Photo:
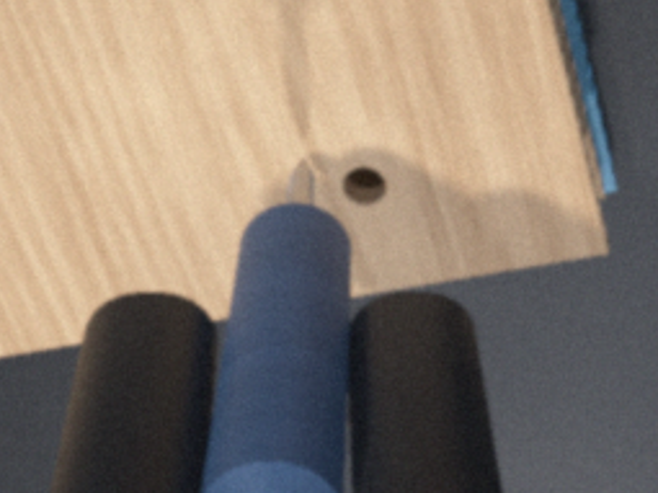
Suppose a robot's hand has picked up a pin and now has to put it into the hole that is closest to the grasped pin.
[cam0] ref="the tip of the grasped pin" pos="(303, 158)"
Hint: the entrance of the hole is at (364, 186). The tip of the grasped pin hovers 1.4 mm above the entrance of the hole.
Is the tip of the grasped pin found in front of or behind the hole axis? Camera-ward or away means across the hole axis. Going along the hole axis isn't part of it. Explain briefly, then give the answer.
Tip at (303, 158), hole at (364, 186)
Gap along the axis ≈ 1.4 mm
Pushed straight in, it lands at (305, 151)
Its miss has a component of 22.8 px toward the viewer
Scale that way ≈ 7.19 px/mm
Offset = 22.8 / 7.19 = 3.2 mm
So: In front
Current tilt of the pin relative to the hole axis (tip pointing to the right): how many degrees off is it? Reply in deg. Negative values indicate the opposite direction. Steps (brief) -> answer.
Tip at (303, 158)
50 mm back along its center line: (275, 466)
If it were straight, that would be at (227, 491)
The difference has a component of 42.8 px to the right
At about 11.99 px/mm, that's 42.8 / 11.99 = 3.6 mm
Its rear end leans asin(3.6 / 50) = 4° that way, so its tip points to the left
So: -4
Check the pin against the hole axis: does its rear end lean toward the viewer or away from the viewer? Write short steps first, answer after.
If it were straight, the pin would be seen about 35° from end-on
It's seen about 31° from end-on
Its rear end leans 35 - 31 = 4° toward the viewer, so its tip points away from the viewer
So: Toward
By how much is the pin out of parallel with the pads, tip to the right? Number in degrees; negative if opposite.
3
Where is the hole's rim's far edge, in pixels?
(360, 203)
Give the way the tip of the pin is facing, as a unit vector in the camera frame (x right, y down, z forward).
[-0.04, -0.41, 0.91]
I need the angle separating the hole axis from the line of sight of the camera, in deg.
35°
